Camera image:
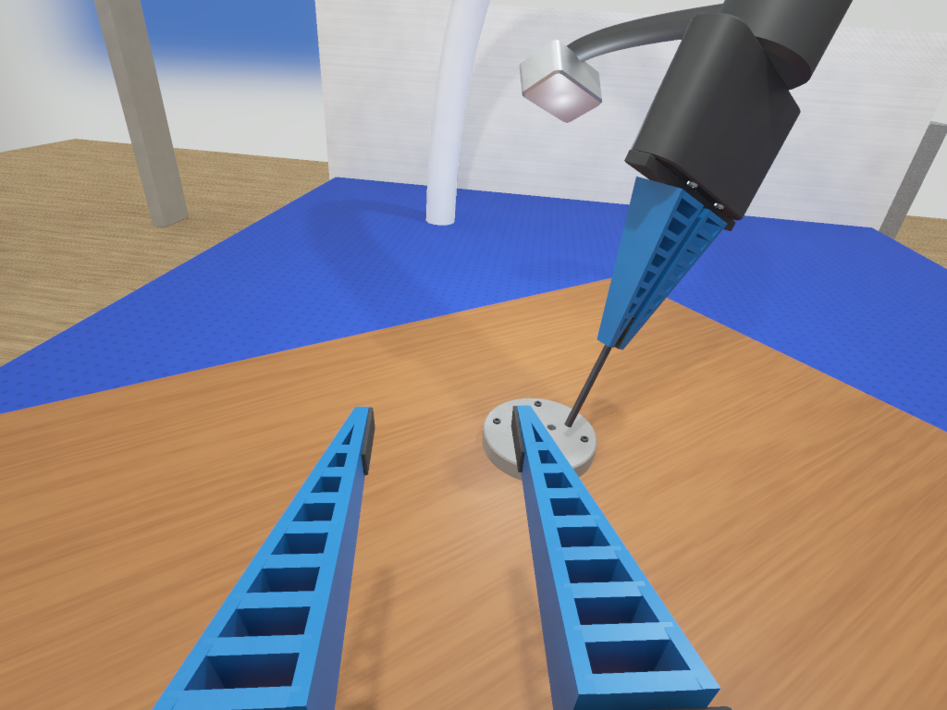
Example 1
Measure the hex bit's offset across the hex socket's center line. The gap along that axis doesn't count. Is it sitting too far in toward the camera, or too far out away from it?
Too far in toward the camera
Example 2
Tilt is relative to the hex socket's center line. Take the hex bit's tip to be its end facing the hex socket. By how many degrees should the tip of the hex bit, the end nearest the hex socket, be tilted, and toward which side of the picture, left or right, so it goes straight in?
15° to the right
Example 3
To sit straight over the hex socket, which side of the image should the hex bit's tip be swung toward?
Right
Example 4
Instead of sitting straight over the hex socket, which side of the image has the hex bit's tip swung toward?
Left
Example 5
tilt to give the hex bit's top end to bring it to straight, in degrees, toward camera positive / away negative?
+19°
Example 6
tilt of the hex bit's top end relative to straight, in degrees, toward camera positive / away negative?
-19°
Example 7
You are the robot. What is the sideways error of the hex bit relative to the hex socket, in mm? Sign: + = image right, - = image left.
+9.3 mm
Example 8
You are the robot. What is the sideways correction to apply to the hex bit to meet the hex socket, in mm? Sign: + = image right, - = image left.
-9.3 mm
